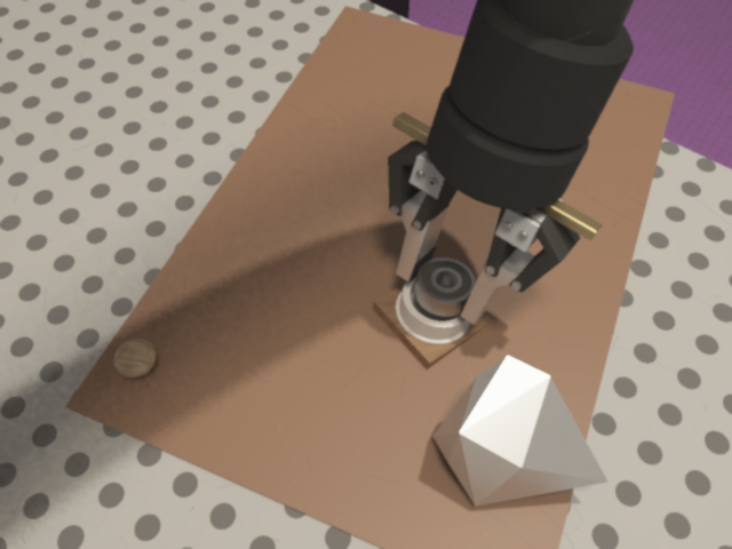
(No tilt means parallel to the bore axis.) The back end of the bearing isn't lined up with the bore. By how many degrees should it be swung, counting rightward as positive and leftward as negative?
+3°
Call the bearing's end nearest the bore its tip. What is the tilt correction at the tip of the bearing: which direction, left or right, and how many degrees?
Left, 3°
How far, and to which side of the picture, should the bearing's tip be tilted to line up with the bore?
3° to the left
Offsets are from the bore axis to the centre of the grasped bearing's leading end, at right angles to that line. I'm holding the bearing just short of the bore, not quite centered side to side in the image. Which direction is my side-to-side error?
Rightward.
